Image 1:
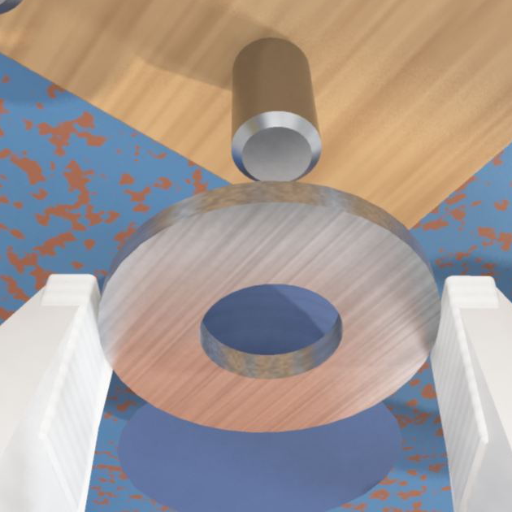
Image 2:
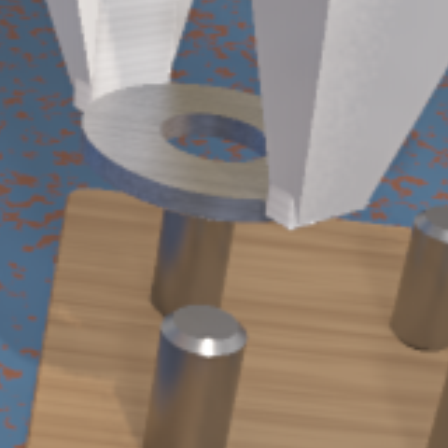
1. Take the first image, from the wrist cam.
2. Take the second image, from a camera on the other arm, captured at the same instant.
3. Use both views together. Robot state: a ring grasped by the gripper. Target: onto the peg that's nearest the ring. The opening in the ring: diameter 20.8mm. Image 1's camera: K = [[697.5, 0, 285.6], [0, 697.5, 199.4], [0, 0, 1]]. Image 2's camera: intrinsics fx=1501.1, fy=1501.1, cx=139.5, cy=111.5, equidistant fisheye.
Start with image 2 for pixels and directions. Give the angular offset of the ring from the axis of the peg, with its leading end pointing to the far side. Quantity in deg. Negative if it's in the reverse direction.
-1

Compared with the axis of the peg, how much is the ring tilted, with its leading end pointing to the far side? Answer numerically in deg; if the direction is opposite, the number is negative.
-1
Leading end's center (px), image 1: (270, 310)
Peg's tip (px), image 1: (276, 155)
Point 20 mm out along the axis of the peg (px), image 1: (281, 228)
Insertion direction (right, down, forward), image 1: [-0.05, -0.64, 0.77]
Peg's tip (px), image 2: (205, 322)
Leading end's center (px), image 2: (212, 159)
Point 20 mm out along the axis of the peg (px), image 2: (221, 232)
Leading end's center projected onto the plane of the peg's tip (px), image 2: (185, 320)
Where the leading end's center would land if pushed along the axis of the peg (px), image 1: (264, 169)

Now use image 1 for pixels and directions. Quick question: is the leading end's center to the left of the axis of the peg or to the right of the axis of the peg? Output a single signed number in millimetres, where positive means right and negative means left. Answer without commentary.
-2.5

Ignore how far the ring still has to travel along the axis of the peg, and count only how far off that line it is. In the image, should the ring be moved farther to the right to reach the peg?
Yes

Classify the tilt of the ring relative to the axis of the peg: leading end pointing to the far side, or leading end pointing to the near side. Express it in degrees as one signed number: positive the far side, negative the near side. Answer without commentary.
1

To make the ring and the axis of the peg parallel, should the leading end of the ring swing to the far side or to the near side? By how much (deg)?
1° to the near side
